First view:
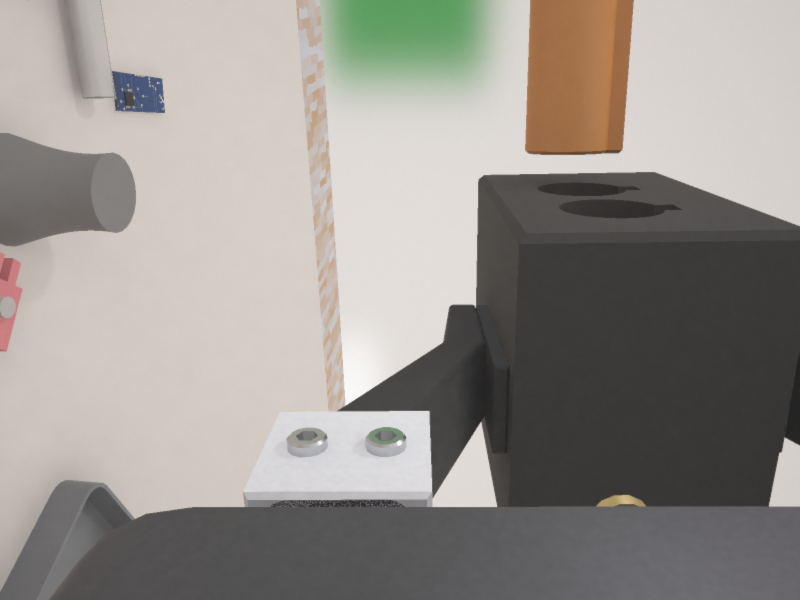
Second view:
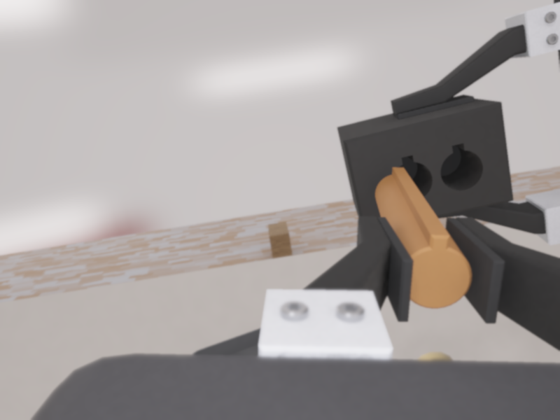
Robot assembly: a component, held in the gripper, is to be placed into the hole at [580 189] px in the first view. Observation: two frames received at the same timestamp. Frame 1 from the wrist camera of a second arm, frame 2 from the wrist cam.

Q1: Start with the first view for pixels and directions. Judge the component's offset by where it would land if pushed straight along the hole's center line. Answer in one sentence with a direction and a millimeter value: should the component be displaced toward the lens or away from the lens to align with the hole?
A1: It should be displaced 7.0 mm toward the lens.
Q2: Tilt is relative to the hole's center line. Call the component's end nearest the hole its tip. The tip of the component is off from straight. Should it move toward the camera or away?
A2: away
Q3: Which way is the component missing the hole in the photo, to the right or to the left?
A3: It's missing it to the left.
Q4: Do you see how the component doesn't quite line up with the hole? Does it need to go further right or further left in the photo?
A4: It needs to go further right.
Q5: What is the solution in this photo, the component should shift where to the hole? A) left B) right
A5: B
